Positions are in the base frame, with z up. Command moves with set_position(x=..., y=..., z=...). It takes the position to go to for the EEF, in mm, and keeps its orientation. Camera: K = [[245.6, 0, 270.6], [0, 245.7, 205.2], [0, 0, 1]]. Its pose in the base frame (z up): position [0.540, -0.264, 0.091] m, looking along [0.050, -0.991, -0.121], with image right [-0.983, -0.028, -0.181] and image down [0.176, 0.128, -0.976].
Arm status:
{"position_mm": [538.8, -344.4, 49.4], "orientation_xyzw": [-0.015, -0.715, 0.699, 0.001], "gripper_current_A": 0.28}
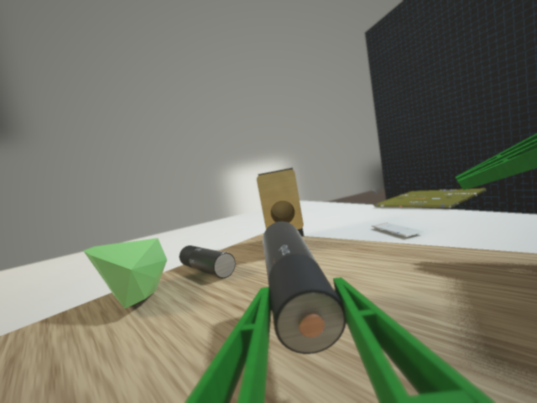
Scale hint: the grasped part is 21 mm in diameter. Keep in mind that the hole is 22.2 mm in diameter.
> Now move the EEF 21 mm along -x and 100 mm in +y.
set_position(x=517.8, y=-244.4, z=49.4)
